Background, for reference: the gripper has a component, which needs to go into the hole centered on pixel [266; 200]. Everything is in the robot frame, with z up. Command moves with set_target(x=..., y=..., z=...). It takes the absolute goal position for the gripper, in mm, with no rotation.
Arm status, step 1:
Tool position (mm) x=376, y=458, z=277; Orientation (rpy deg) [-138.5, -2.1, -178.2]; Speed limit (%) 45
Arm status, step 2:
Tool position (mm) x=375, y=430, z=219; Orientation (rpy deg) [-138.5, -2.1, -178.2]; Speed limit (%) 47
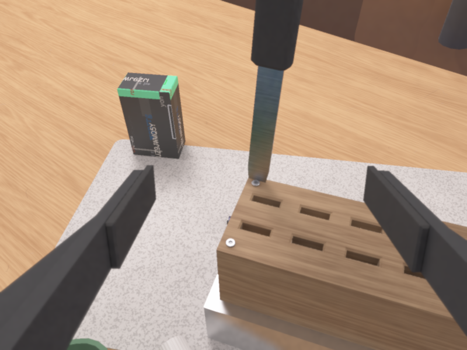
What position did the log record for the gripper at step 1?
x=376, y=458, z=277
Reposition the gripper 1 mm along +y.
set_target(x=375, y=431, z=219)
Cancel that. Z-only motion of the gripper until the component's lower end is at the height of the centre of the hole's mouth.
set_target(x=375, y=430, z=219)
